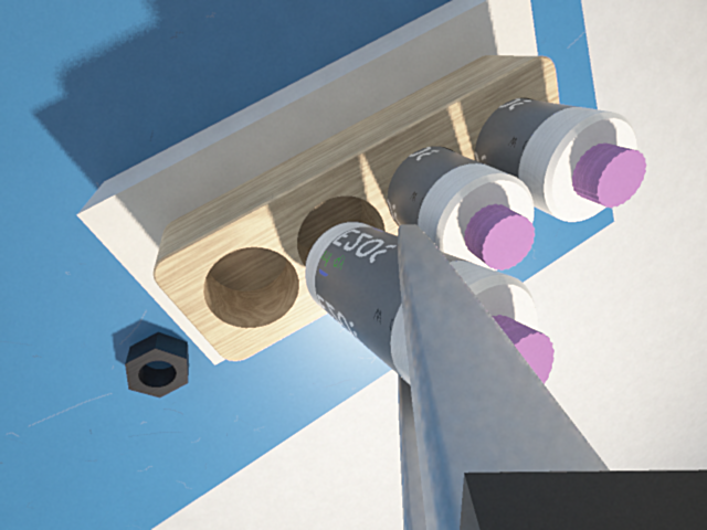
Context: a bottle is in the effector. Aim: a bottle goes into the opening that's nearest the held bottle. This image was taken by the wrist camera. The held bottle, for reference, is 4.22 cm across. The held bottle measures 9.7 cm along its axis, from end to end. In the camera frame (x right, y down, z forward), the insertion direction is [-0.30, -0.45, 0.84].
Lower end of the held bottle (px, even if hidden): (347, 267)
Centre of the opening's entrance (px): (342, 240)
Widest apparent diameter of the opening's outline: 92 px
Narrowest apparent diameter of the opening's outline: 81 px
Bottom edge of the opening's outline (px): (343, 280)
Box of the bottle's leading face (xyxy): [307, 226, 382, 307]
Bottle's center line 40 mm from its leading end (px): (397, 296)
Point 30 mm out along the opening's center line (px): (362, 269)
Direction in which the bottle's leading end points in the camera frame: [-0.48, -0.27, 0.84]
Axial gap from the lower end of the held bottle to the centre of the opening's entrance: 13.2 mm
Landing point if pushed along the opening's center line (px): (339, 255)
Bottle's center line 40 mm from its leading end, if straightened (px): (378, 316)
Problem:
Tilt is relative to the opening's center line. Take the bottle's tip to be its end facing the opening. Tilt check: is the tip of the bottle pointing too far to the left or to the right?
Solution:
left
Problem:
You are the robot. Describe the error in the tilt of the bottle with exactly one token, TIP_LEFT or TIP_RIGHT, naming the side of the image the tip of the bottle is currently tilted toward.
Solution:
TIP_LEFT
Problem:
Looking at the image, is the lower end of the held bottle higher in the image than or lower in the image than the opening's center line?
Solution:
Lower
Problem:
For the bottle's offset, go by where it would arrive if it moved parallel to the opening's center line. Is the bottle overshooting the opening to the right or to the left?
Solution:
left
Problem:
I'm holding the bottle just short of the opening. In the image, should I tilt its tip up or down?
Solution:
Up
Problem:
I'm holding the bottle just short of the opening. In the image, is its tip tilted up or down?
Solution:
Down
